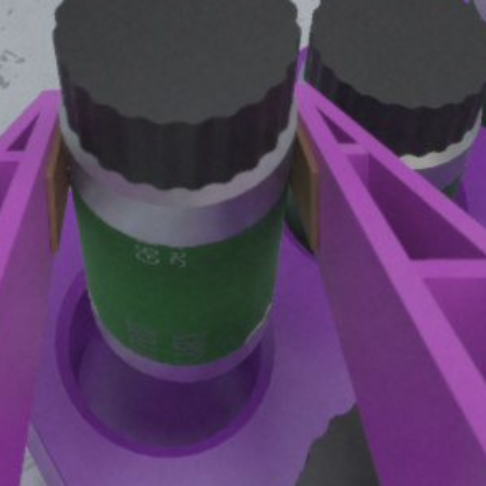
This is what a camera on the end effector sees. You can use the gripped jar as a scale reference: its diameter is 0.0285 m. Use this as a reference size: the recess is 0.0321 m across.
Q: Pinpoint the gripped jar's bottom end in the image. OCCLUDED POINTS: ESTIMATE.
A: [180, 291]
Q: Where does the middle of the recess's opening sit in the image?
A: [163, 334]
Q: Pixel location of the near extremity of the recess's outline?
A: [166, 442]
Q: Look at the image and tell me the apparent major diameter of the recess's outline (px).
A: 201
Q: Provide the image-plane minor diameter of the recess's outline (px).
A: 193
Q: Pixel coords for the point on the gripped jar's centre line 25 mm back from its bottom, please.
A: [178, 207]
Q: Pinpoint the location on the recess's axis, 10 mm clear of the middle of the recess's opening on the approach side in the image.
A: [162, 306]
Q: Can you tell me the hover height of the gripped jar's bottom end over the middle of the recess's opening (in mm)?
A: 10
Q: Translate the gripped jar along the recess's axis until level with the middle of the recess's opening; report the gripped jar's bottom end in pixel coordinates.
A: [180, 320]
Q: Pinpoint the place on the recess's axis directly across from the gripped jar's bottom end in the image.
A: [162, 305]
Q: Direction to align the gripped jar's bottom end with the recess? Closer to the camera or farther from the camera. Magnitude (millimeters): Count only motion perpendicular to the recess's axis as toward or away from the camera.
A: 2 mm closer
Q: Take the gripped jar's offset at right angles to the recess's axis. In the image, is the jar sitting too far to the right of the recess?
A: Yes
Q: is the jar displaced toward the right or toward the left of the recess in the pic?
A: toward the right
